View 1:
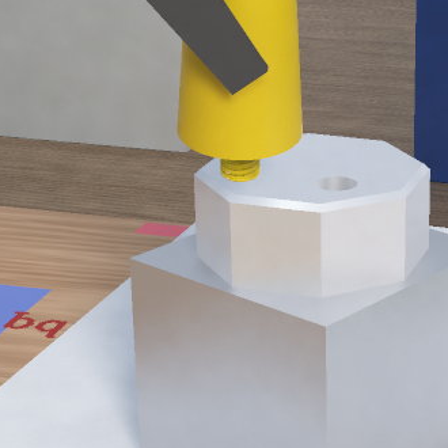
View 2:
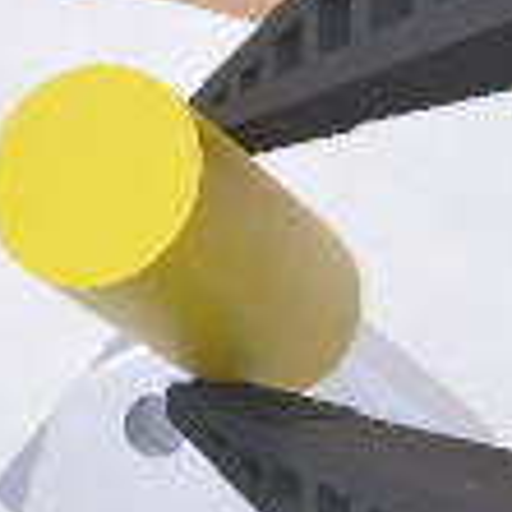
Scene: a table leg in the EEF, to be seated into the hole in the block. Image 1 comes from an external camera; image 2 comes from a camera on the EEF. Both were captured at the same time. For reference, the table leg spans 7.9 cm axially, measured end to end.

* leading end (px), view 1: (240, 172)
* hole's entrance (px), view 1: (336, 183)
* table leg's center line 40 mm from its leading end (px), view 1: (240, 27)
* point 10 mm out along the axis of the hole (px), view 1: (336, 148)
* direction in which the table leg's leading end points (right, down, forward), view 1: [-0.11, 0.85, 0.52]
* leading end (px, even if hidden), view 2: (279, 313)
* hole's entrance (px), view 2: (154, 426)
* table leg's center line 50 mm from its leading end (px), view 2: (184, 243)
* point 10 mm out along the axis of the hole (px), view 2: (137, 434)
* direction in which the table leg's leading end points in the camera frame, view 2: [0.31, 0.20, 0.93]
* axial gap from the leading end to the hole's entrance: 9.9 mm
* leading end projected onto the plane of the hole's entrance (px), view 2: (289, 311)
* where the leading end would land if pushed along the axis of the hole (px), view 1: (241, 209)

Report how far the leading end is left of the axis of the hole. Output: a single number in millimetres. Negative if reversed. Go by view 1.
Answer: 24.6

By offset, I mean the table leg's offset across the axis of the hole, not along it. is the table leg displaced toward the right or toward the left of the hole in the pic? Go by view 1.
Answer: toward the left

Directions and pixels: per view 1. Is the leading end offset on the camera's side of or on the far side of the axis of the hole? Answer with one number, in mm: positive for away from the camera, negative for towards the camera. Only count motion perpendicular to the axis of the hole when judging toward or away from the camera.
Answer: -19.1

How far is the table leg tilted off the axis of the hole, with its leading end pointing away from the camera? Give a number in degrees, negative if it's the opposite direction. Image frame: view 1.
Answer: 12

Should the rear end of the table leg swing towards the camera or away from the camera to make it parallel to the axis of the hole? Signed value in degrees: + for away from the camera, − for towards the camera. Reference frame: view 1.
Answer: 12

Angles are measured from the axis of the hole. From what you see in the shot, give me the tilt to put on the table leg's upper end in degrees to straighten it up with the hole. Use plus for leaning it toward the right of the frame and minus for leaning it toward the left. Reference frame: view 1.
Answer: -2°

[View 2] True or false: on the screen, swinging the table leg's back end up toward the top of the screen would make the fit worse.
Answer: True

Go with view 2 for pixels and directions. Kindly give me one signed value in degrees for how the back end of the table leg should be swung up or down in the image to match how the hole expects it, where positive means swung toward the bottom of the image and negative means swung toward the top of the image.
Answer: +12°
